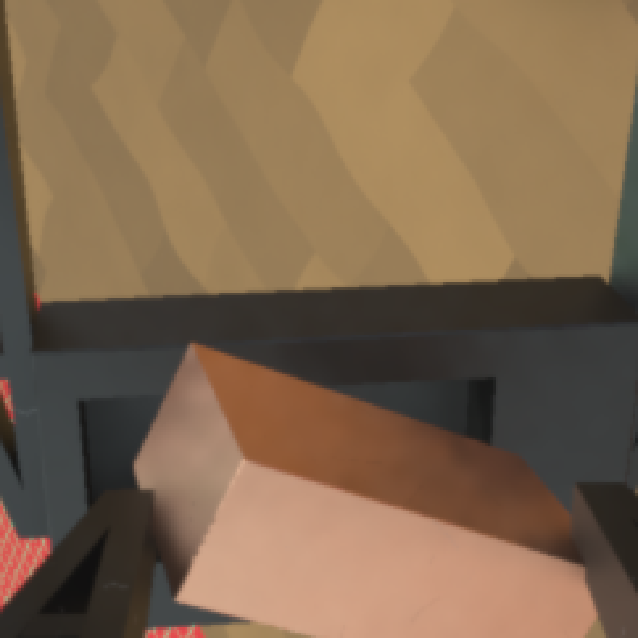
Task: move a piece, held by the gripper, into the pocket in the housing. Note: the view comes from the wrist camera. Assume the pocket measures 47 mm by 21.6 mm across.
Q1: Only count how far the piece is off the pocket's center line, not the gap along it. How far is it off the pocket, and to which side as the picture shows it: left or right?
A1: 5.0 mm to the right
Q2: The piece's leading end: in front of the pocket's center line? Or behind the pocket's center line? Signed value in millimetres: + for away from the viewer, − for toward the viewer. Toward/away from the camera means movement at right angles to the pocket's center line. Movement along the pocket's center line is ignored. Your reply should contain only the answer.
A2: -6.6
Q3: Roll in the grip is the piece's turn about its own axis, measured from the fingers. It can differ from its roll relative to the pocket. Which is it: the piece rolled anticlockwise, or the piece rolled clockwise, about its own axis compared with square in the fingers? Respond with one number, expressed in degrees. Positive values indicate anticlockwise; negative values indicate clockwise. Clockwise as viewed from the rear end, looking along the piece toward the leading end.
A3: -27
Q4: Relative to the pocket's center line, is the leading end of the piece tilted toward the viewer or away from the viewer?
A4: Toward
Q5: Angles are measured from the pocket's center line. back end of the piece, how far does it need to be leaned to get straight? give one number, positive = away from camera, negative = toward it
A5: -4°
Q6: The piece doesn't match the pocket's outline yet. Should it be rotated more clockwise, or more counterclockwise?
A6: It should be rotated more counterclockwise.
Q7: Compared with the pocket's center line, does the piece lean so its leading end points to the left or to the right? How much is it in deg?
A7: 7° left
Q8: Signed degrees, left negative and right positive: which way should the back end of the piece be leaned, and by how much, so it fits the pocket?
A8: -7°
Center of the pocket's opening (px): (290, 474)
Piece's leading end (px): (334, 460)
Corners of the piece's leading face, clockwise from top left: (190, 341), (520, 455), (458, 562), (133, 465)
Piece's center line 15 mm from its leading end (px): (377, 535)
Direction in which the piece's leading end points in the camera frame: [-0.23, -0.45, 0.86]
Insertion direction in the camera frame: [-0.10, -0.43, 0.90]
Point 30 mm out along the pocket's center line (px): (325, 620)
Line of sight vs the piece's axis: 33°
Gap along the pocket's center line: 11.8 mm
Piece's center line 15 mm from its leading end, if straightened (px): (356, 532)
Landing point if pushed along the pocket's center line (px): (319, 412)
